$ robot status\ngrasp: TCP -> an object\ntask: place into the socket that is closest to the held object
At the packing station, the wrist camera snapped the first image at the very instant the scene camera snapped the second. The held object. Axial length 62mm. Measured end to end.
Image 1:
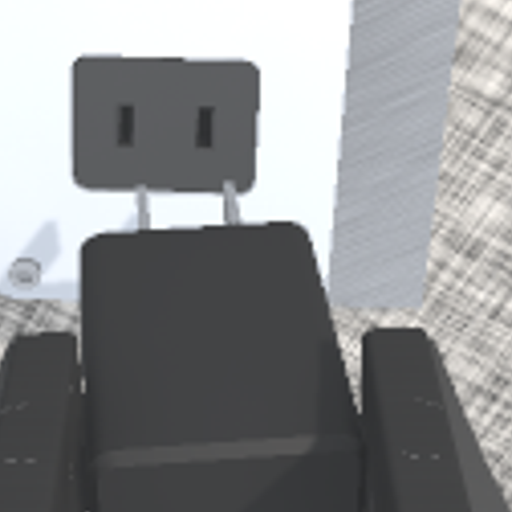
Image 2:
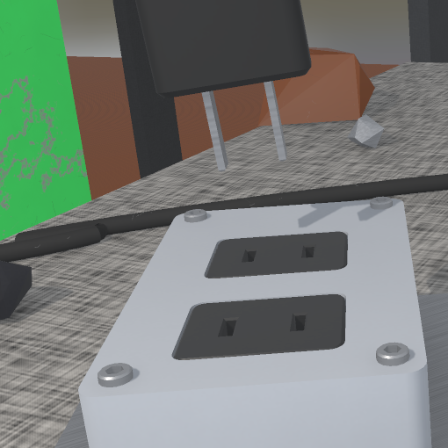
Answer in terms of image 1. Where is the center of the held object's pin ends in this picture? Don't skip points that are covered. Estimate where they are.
(185, 201)
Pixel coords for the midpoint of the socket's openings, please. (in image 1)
(164, 127)
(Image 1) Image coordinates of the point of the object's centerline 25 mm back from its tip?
(200, 303)
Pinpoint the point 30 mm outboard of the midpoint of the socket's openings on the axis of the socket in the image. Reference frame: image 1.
(158, 222)
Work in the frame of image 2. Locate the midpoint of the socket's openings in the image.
(279, 253)
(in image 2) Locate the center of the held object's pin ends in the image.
(253, 163)
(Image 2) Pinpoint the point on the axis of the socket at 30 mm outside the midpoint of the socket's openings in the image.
(264, 117)
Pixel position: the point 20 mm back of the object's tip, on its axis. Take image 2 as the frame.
(234, 69)
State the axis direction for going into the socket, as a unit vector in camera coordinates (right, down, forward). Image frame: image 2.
[0.05, 0.94, 0.33]
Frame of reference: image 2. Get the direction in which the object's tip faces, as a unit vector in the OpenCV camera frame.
[0.15, 0.95, 0.27]
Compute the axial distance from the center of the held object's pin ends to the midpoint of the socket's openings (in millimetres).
19.9 mm
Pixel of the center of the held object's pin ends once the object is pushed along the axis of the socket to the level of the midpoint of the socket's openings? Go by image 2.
(263, 250)
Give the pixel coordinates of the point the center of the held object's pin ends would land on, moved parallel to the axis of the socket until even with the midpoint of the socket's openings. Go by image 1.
(186, 140)
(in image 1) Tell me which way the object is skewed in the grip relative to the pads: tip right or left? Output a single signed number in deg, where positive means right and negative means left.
-5
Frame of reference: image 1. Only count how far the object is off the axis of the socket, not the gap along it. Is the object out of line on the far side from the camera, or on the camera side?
On the far side from the camera, 2.1 mm.
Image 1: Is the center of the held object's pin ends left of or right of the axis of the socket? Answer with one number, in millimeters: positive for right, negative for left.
+3.6
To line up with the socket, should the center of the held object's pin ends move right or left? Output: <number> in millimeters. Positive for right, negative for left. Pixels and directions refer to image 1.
-3.6
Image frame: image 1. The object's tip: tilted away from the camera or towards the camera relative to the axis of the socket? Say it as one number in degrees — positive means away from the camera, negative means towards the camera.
-3
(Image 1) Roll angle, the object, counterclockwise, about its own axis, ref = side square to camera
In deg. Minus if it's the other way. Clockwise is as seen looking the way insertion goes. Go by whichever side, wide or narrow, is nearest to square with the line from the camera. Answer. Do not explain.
-6
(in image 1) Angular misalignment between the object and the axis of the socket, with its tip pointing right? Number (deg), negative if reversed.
-6
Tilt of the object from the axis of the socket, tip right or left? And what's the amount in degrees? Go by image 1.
left, 6°
